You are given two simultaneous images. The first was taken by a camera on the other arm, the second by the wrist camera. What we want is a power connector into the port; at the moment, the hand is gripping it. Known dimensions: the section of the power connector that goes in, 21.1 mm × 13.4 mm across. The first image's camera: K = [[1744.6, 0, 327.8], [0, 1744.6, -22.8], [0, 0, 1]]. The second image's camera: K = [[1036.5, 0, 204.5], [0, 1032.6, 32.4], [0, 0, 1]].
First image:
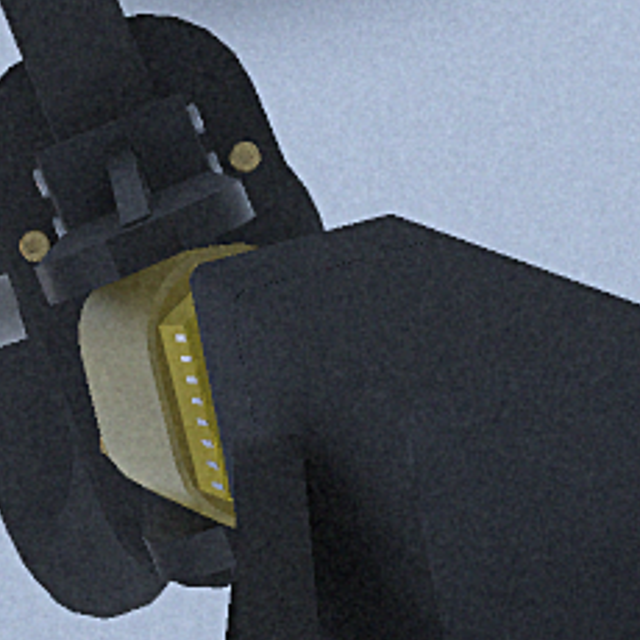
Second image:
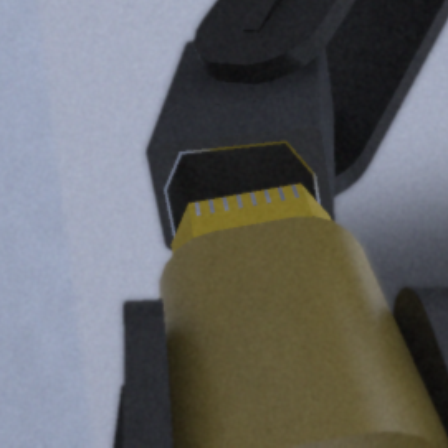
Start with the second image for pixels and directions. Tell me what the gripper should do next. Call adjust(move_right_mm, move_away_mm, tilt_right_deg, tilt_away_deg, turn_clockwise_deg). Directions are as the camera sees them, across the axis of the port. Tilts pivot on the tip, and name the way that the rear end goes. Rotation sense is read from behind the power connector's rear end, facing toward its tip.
adjust(-2.4, 0.7, -11, 3, -1)
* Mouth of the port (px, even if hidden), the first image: [327, 397]
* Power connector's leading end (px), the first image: [281, 389]
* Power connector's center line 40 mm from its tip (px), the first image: [179, 375]
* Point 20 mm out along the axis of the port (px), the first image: [252, 344]
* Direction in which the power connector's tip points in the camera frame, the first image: [0.29, -0.18, -0.94]
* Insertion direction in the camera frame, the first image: [0.33, 0.01, -0.94]
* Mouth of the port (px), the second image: [240, 191]
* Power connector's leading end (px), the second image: [251, 238]
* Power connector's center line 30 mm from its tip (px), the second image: [287, 378]
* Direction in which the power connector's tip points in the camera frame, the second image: [-0.08, -0.30, 0.95]
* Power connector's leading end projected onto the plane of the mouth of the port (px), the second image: [258, 189]
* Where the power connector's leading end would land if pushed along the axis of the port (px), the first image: [333, 429]
